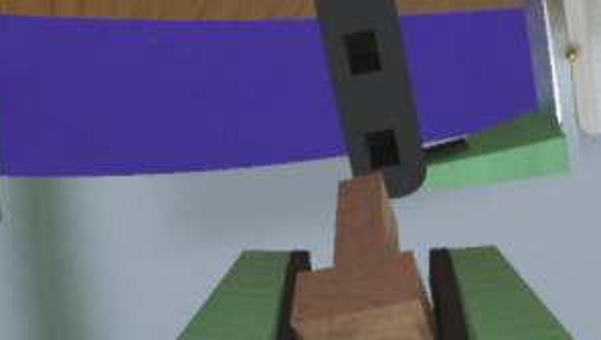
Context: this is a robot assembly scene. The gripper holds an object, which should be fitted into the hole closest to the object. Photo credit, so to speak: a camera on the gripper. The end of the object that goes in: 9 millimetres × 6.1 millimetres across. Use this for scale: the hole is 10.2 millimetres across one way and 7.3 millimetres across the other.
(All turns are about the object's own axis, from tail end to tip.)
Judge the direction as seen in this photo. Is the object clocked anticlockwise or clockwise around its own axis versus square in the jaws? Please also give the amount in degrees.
15 degrees anticlockwise
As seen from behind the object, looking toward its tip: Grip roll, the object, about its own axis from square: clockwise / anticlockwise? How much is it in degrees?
15 degrees anticlockwise
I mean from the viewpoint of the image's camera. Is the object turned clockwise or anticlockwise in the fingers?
Anticlockwise
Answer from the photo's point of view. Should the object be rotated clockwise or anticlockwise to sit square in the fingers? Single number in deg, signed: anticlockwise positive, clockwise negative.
-15
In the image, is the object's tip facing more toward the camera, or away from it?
Away
